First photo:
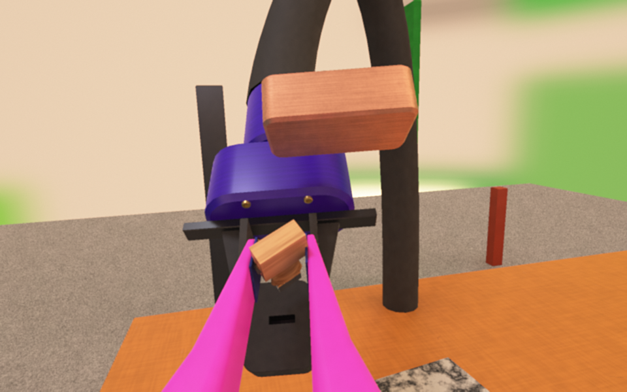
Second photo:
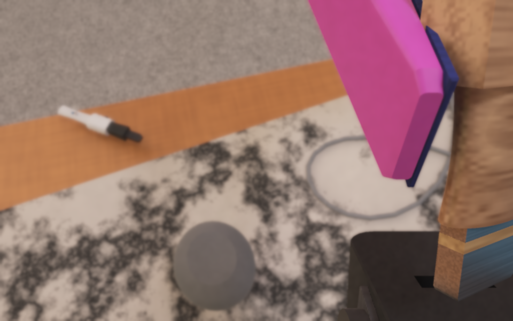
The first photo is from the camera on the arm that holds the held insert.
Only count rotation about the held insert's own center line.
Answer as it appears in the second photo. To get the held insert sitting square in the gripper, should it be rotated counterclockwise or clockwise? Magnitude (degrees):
clockwise, 31 deg

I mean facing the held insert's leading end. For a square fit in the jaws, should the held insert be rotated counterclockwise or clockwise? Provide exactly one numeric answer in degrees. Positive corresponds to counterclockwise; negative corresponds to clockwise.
+31

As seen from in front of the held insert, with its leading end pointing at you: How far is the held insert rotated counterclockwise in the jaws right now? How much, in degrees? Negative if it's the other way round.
-31
